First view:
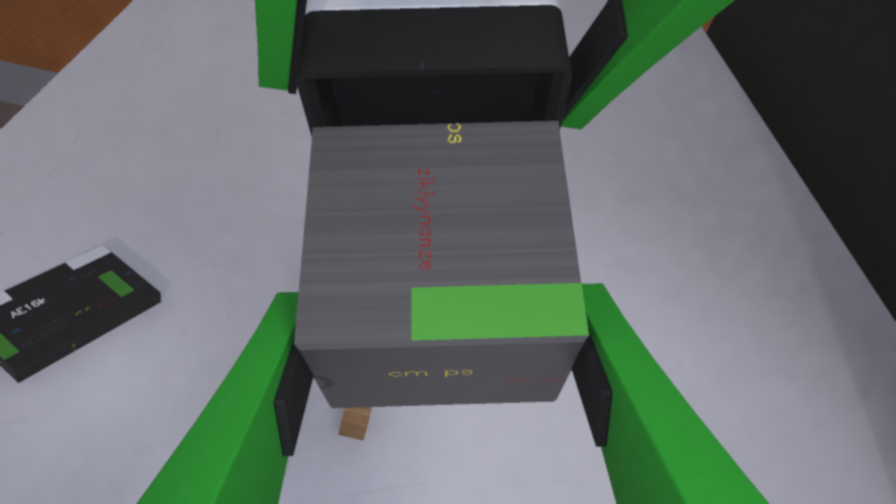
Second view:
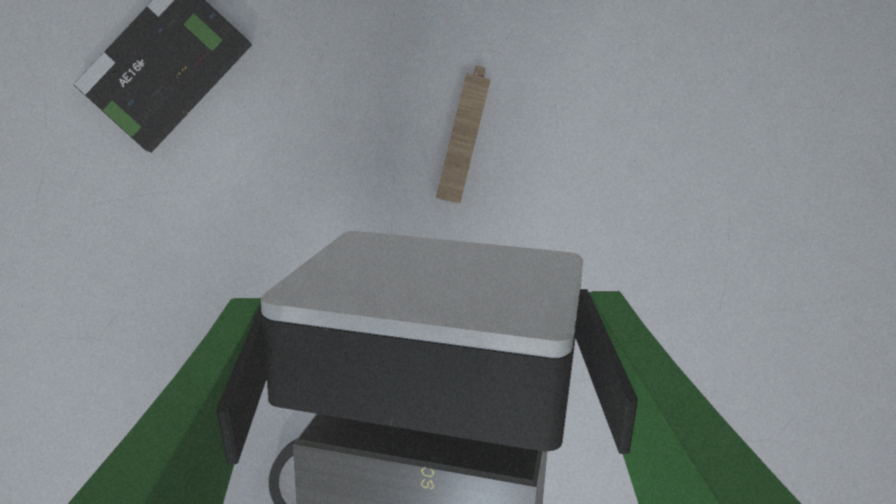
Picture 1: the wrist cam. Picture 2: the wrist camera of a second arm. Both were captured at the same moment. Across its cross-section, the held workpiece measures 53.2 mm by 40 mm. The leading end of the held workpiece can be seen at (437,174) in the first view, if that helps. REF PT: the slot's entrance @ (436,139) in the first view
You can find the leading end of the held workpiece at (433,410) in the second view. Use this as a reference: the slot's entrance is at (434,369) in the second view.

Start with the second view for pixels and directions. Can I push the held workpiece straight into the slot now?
Yes. It's lined up and straight, so push it straight in.
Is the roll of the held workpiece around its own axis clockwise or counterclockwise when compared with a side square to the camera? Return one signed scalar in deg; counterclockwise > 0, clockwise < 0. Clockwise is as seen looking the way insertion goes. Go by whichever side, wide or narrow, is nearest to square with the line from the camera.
14
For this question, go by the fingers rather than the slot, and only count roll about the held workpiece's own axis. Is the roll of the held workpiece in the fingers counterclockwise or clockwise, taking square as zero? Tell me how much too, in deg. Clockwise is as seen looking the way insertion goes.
0°
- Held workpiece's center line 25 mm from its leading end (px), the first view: (439,265)
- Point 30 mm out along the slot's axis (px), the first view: (439,243)
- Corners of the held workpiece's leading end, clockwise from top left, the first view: (317,126), (553,120), (533,213), (342,219)
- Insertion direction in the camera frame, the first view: [-0.03, -0.88, 0.48]
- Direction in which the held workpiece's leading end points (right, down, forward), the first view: [-0.03, -0.88, 0.48]
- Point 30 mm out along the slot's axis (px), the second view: (432,477)
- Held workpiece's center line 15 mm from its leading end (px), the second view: (432,463)
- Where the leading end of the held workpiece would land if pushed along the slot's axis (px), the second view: (434,369)
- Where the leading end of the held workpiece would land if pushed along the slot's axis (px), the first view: (436,139)
